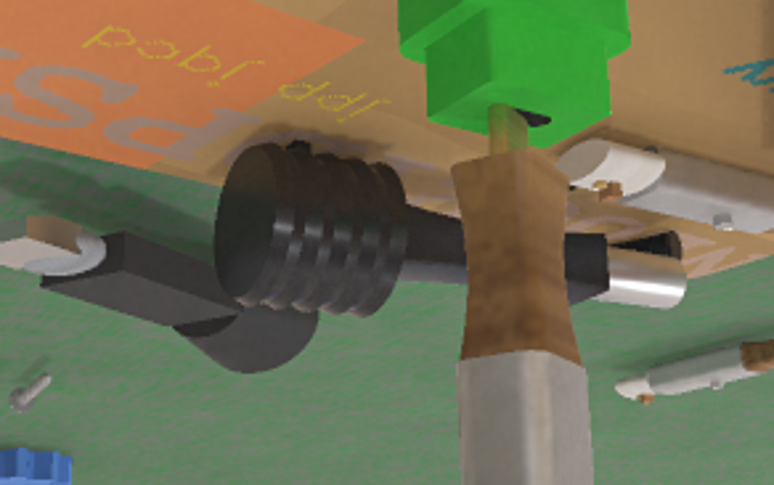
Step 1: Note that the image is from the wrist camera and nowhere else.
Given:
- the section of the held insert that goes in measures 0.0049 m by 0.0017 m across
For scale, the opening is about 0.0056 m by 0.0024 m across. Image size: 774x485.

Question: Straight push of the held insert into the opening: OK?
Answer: Not yet. Twist the held insert 28° counterclockwise, as seen from its back end. Shift the held insert 1.0 mm right and 1.0 mm to the far side. Then push it straight in.
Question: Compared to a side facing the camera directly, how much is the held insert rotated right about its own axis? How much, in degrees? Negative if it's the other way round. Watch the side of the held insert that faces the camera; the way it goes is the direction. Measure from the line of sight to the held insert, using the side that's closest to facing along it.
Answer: -24
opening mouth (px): [520, 116]
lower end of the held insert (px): [507, 114]
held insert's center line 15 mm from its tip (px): [518, 302]
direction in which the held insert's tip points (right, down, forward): [-0.06, -0.95, 0.29]
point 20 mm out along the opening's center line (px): [535, 368]
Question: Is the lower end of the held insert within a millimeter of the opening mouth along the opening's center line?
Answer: yes
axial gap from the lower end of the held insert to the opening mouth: 0.2 mm
